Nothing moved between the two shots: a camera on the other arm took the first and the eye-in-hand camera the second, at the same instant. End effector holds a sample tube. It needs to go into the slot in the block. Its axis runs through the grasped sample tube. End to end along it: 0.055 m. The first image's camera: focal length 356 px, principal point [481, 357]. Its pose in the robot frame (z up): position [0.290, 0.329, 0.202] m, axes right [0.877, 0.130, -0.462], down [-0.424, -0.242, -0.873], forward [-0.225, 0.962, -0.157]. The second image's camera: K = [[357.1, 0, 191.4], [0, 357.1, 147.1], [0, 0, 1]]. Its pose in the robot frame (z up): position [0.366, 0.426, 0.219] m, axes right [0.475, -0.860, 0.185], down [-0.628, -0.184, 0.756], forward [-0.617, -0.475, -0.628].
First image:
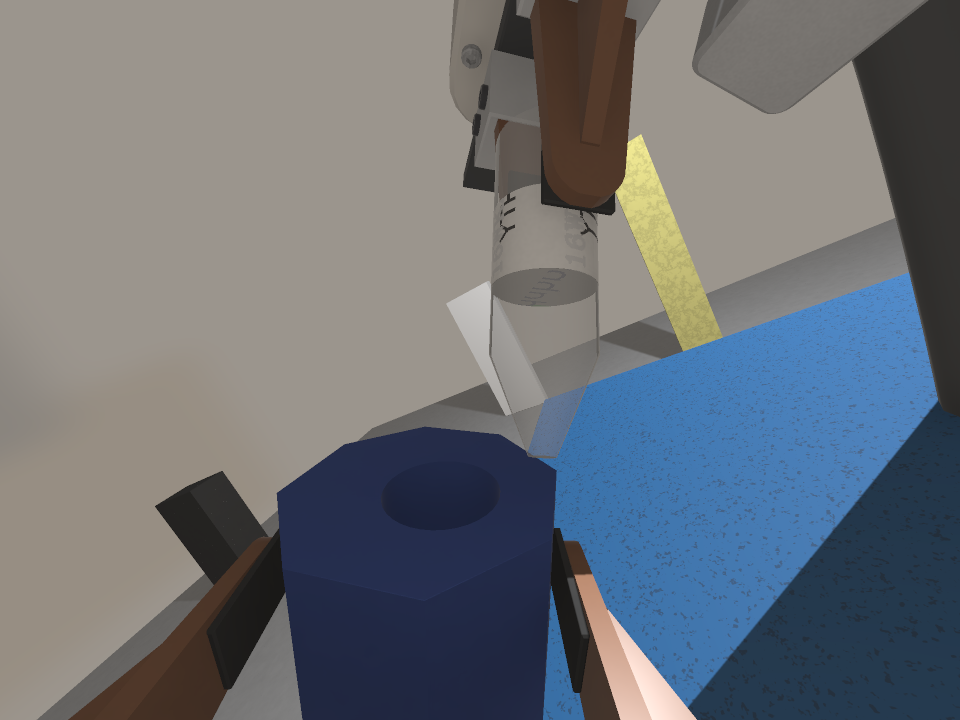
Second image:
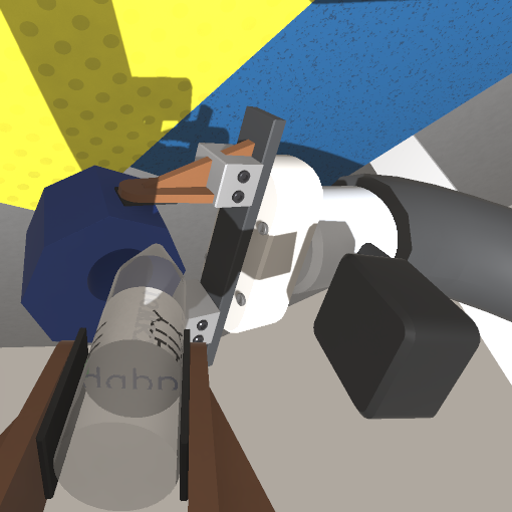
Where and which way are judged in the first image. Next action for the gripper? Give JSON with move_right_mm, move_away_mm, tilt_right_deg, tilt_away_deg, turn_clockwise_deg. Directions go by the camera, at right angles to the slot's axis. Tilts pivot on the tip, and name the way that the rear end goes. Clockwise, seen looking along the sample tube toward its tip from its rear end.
{"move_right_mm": -16.9, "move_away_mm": 5.5, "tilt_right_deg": -1, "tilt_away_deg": -22, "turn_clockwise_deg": 0}
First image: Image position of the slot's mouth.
[441, 490]
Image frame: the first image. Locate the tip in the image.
[542, 456]
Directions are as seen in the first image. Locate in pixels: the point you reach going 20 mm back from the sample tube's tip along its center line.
[543, 333]
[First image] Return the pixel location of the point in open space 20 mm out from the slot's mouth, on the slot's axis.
[439, 383]
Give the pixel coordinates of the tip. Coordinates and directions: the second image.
[156, 250]
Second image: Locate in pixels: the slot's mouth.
[121, 275]
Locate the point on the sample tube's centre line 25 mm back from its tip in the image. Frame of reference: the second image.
[145, 313]
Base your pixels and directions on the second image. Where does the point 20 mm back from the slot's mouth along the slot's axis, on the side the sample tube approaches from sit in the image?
[134, 325]
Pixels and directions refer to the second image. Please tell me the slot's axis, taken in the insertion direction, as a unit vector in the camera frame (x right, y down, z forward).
[-0.35, -0.37, 0.86]
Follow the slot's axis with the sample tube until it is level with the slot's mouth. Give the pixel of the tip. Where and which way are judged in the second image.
[148, 231]
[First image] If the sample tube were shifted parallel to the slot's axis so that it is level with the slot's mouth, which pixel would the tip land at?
[539, 511]
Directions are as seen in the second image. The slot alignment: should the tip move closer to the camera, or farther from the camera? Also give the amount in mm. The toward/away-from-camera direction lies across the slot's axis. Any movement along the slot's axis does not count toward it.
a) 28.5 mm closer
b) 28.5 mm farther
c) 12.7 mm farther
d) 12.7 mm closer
c
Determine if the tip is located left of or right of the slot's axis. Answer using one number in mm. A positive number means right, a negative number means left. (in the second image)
+12.4
